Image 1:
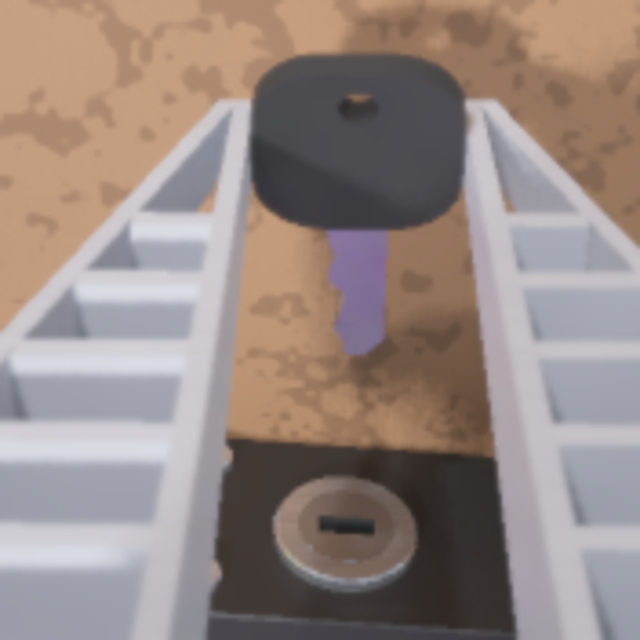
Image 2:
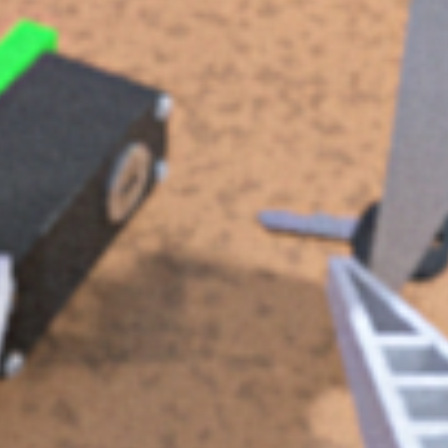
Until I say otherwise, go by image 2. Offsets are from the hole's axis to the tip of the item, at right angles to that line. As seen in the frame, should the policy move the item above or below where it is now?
Below

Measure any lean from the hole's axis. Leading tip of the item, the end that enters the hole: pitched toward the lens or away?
Away

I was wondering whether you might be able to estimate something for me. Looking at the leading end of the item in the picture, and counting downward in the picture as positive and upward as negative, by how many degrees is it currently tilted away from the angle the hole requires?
+13°

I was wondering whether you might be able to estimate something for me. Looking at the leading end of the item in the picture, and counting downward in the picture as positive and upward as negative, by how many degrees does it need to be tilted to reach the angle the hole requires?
-13°

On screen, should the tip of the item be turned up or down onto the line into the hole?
up

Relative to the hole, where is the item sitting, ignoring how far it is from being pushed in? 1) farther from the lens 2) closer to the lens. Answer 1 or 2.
2

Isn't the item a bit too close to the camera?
Yes
